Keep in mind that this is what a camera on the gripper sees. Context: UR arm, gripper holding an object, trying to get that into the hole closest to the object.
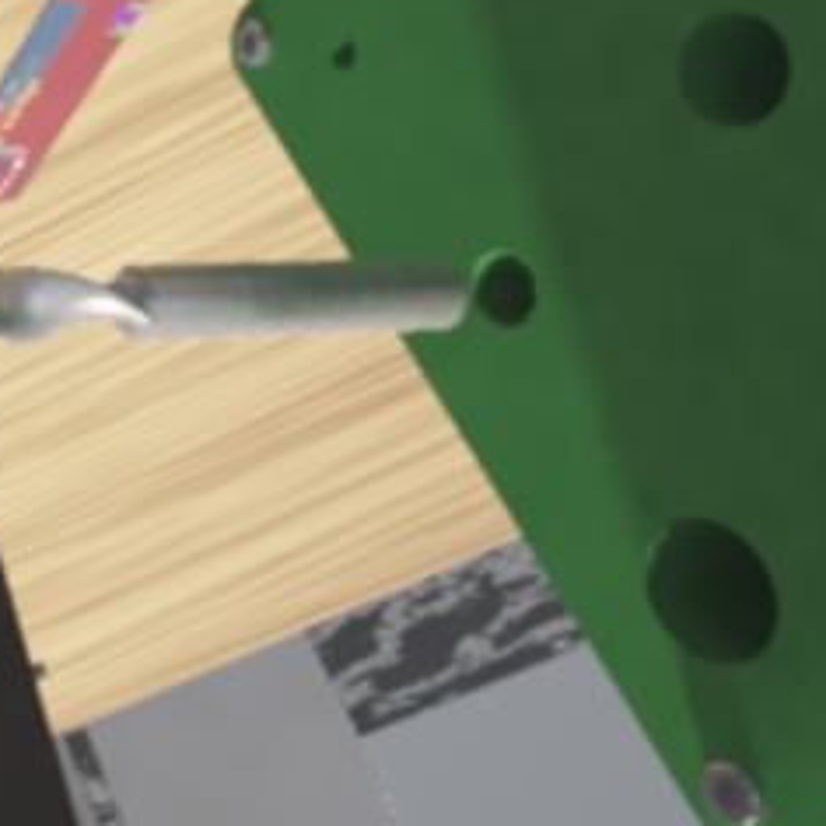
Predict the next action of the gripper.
It's lined up and straight, so push it straight in.
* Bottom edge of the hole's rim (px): (507, 326)
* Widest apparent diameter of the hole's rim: 75 px
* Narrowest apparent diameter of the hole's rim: 60 px
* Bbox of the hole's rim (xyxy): [473, 252, 534, 326]
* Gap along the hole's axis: 8.2 mm
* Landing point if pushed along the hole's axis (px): (504, 290)
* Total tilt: 0 deg
